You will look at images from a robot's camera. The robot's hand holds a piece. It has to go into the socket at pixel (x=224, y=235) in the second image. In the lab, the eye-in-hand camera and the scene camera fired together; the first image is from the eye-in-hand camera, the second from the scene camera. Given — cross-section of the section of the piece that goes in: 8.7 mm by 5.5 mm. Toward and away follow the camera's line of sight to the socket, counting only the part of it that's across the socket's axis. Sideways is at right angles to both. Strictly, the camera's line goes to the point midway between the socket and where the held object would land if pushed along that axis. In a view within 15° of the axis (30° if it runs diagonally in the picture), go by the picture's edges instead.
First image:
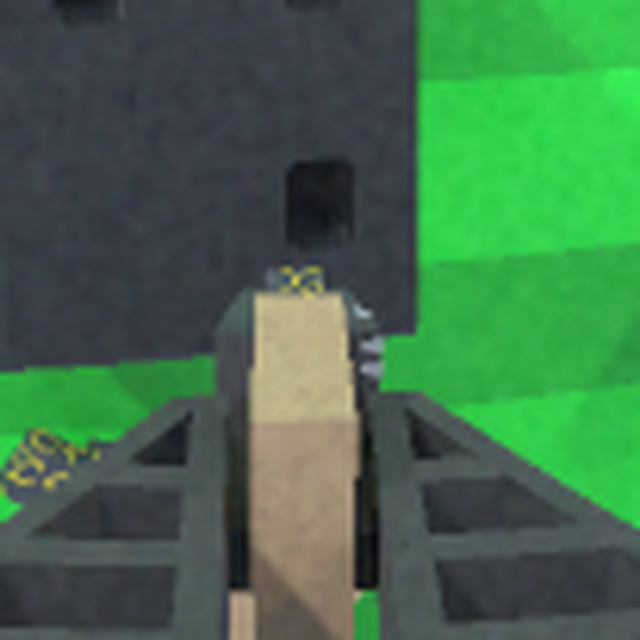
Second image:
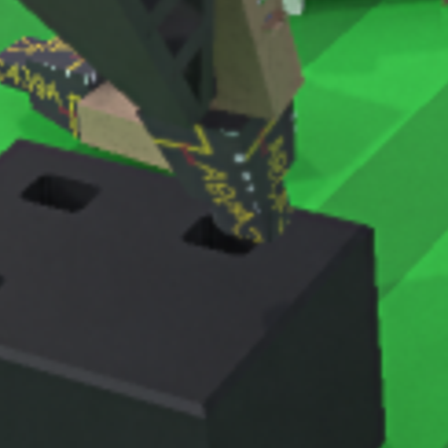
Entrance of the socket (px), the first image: (320, 205)
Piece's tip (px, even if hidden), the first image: (292, 306)
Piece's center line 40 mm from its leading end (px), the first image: (302, 510)
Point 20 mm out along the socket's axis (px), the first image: (377, 289)
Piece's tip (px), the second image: (256, 224)
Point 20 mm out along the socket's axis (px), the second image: (212, 98)
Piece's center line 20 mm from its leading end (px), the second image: (219, 101)
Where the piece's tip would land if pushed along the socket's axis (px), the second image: (259, 266)
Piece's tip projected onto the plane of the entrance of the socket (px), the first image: (278, 279)
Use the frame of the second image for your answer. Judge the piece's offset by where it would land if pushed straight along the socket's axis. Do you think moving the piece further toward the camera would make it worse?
Yes
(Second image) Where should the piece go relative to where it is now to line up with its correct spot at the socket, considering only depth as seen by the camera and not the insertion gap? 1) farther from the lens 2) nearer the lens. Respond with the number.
1
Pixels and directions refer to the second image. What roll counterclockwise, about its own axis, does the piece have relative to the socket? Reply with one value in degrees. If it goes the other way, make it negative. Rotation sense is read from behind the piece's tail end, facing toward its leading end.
-1
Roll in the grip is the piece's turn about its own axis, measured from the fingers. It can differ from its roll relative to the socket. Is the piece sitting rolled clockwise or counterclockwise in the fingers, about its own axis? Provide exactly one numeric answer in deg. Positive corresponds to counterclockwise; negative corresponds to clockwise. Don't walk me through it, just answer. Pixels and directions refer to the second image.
-1
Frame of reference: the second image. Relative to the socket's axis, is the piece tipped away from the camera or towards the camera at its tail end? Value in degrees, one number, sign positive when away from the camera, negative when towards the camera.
-8
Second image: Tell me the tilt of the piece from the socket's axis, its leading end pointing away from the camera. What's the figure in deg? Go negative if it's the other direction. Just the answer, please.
8
